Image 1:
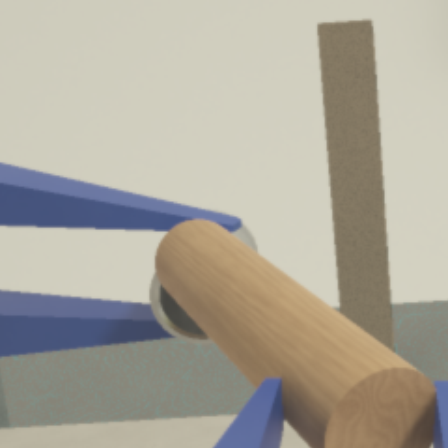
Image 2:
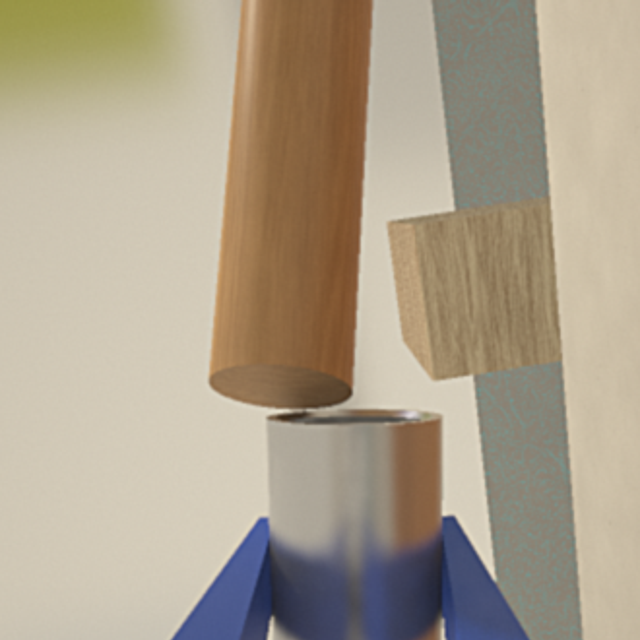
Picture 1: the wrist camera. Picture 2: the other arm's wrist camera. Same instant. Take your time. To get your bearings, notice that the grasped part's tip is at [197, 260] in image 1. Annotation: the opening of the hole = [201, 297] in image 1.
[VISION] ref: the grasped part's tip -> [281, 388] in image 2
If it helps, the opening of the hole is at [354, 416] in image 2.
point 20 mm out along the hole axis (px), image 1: [195, 322]
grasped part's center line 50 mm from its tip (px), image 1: [274, 329]
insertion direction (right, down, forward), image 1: [-0.15, -0.36, 0.92]
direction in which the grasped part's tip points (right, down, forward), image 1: [-0.50, -0.37, 0.78]
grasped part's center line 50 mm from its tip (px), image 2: [302, 88]
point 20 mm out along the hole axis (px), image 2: [353, 277]
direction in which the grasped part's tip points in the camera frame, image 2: [-0.04, 0.98, -0.20]
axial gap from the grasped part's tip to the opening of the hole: 4.1 mm
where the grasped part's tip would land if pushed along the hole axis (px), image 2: [282, 416]
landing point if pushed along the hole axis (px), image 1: [198, 256]
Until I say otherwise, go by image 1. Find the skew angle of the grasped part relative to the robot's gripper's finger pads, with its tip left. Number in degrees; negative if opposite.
+30
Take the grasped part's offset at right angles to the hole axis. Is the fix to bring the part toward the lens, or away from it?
Away from the lens, 10.3 mm.
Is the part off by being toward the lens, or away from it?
Toward the lens, 10.3 mm.
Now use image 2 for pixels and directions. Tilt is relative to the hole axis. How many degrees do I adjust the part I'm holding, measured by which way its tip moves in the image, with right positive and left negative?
4°
